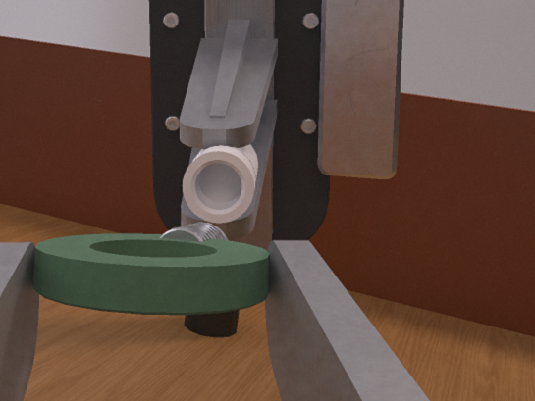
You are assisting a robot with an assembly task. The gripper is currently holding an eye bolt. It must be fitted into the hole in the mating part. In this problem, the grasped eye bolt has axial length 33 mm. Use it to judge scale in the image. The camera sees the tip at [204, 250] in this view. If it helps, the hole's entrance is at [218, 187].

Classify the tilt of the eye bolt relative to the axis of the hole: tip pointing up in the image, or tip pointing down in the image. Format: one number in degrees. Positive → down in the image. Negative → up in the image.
7
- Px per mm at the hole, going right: 5.6
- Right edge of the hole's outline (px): [241, 187]
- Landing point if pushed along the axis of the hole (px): [219, 209]
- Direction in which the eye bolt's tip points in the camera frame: [0.34, 0.11, 0.93]
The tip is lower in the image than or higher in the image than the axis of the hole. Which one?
Lower
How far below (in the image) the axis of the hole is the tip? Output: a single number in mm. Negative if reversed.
4
